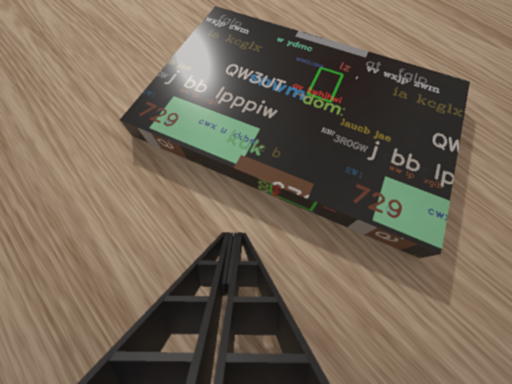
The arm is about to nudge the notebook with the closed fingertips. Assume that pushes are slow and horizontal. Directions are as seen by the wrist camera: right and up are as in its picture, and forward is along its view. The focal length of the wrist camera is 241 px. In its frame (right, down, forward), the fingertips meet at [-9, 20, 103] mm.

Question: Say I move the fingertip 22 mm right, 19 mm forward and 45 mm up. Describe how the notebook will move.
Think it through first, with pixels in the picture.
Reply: The push goes from [234, 237] to [281, 141].
In the picture, it goes mostly up.
The center of mass is at [298, 109].
The push's line passes through the center of mass.
Pushing up, through the center of mass, slides it with almost no turn.
Answer: It slides along with almost no turn.
